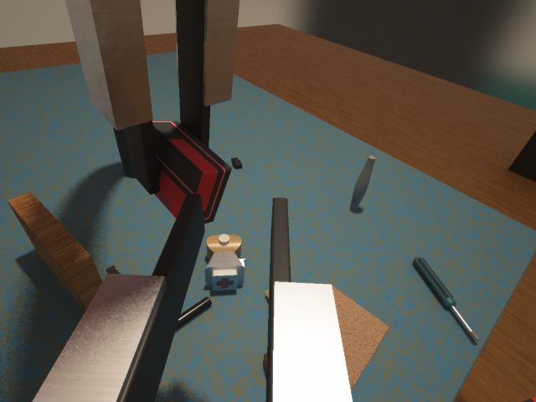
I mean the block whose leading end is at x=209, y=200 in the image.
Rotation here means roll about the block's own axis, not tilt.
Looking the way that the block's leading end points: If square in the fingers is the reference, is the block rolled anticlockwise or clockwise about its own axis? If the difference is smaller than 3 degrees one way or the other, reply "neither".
Anticlockwise
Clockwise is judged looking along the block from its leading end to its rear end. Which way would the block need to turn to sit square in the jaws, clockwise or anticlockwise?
Anticlockwise
